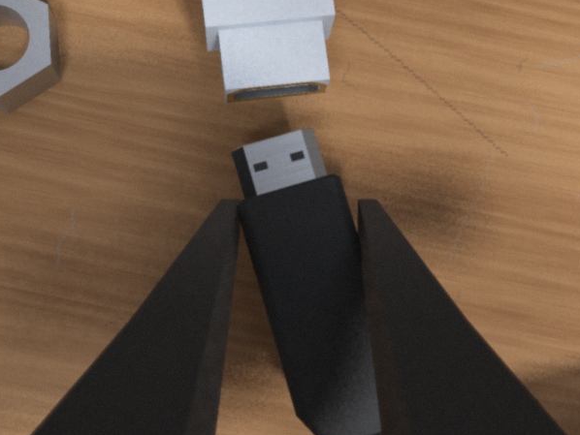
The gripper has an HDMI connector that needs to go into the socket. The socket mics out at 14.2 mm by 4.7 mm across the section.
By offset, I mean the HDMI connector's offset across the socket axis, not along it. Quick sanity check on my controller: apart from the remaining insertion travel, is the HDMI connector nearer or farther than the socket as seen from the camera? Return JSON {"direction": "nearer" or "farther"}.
{"direction": "farther"}
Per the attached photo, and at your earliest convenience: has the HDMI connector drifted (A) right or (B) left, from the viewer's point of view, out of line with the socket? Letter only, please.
B
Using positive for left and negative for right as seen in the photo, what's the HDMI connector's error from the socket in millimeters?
+1.8 mm
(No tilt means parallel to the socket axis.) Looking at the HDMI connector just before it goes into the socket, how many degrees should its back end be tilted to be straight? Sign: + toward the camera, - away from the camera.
+2°
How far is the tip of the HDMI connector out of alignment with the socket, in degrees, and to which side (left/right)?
9 degrees, left
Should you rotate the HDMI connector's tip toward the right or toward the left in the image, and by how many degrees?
Toward the right, 9°
